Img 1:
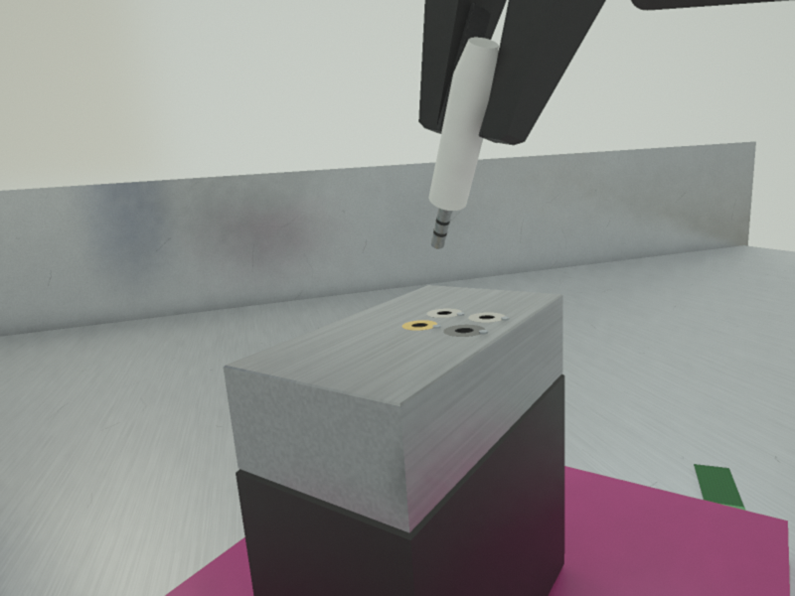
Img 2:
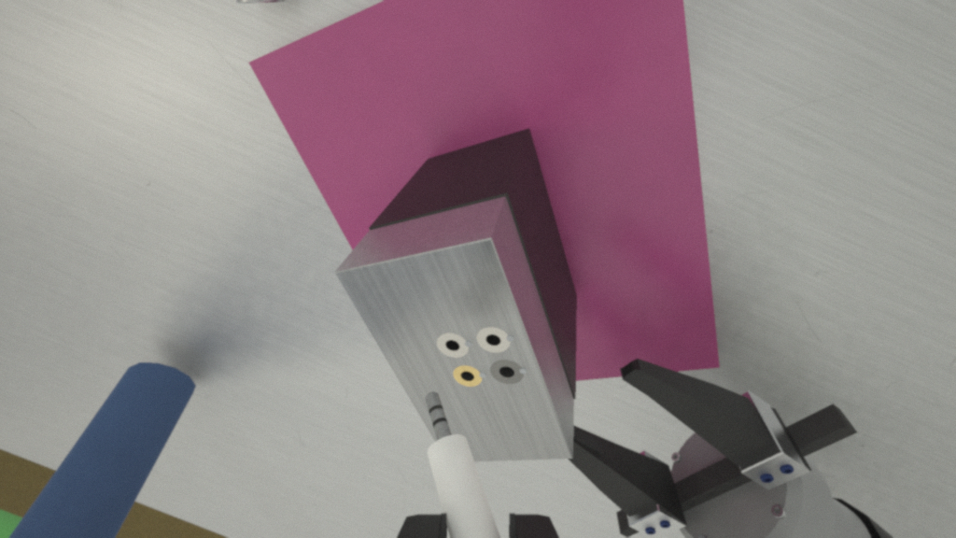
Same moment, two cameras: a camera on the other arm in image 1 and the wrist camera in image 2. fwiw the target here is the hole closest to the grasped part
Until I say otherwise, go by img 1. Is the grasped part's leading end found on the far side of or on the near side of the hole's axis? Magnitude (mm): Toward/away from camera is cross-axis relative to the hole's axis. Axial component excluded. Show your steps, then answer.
Img 1: tip at (437, 246), hole at (444, 313)
Img 2: tip at (431, 394), hole at (452, 345)
Let g be the gap along the axis, d the offset away from img 1's camera, and s the offset to the right in img 1
s ≈ -1.0 mm
In img 1 it looks 17.3 mm out along the axis: 0.97 g + 0.26 d = 17.3
In img 2 it looks -0.9 mm across the axis (right is positive): -0.91 d + 0.41 s = -0.9
Solving: g = 17.7 mm, d = 0.5 mm
Answer: far side, 0.5 mm

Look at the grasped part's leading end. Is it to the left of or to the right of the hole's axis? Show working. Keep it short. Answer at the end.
Tip at (437, 246), hole at (444, 313)
Gap along the axis ≈ 17.7 mm
Pushed straight in, it lands at (440, 312)
Its miss has a component of 3.7 px left
Scale that way ≈ 3.8 px/mm
Offset = 3.7 / 3.8 = 1.0 mm
Answer: left

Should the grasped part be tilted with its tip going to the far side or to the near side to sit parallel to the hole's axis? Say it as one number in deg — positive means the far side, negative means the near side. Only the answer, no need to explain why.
-29
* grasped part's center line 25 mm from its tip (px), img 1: (457, 158)
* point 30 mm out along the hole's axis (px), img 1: (438, 197)
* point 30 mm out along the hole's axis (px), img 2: (420, 437)
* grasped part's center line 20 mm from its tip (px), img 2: (454, 471)
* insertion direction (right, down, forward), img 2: [0.19, -0.54, 0.82]
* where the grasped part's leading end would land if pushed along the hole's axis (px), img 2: (448, 345)
